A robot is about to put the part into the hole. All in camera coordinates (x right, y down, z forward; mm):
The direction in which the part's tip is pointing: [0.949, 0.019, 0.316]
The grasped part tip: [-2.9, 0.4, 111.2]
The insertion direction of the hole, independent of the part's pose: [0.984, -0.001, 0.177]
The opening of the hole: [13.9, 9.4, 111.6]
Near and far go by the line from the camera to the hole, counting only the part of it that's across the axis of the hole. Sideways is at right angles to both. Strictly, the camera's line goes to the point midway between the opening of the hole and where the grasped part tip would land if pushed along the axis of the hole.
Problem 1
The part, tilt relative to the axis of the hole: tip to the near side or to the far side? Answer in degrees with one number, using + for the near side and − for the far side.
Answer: -8
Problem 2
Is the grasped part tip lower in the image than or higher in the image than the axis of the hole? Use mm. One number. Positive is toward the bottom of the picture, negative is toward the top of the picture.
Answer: -9.1
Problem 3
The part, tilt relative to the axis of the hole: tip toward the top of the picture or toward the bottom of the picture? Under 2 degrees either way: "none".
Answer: none
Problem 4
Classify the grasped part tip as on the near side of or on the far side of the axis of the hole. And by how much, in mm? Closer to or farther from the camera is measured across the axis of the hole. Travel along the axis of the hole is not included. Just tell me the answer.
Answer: 2.2 mm to the far side
